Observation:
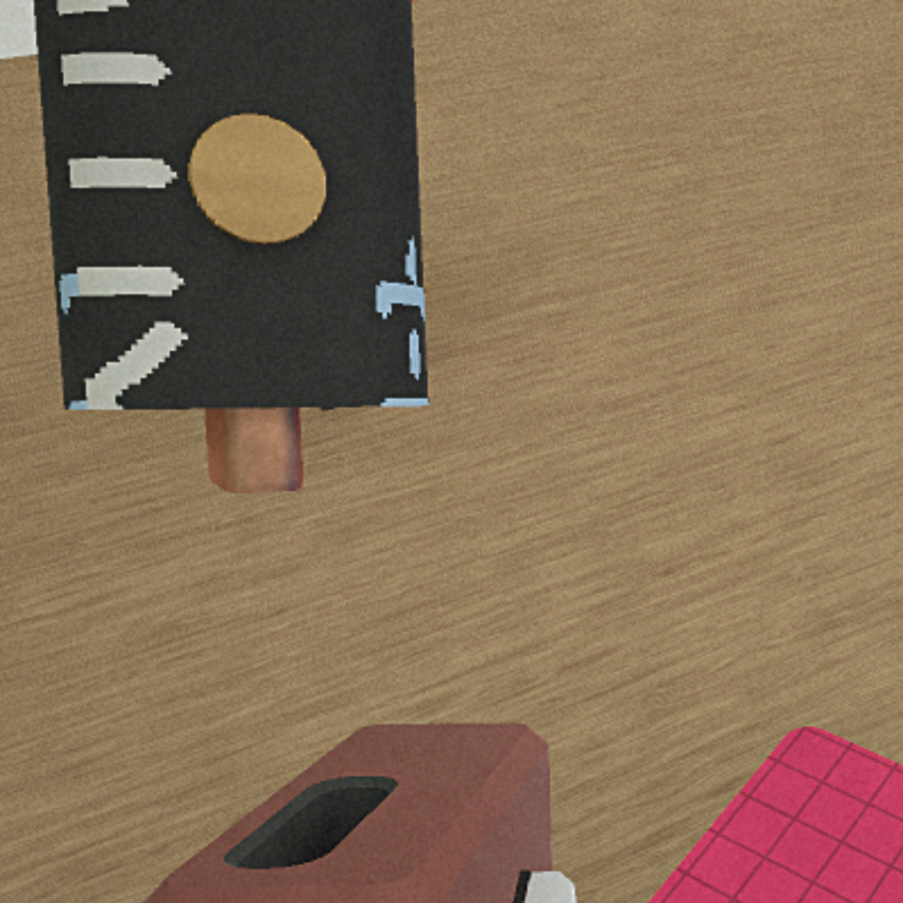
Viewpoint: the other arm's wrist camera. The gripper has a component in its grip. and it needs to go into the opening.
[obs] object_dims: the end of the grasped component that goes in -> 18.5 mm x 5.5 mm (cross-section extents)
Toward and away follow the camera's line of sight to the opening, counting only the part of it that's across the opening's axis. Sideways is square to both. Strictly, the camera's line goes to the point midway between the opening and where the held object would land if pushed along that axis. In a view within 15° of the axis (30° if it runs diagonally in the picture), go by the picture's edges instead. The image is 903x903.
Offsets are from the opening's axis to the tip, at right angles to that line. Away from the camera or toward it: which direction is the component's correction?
Toward the camera.

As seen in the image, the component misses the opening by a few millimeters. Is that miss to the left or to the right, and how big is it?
To the left, 3.4 mm
